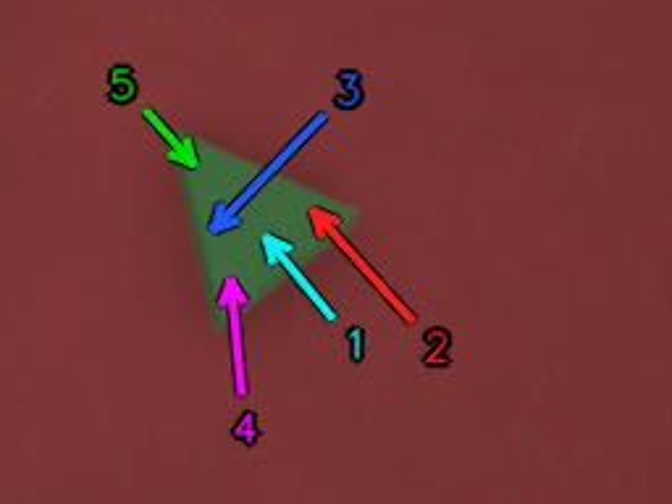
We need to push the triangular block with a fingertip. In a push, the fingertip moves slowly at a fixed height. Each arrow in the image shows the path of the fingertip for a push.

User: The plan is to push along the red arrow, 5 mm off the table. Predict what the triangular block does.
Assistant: It slides, and turns counterclockwise by about 25° (seen from above).
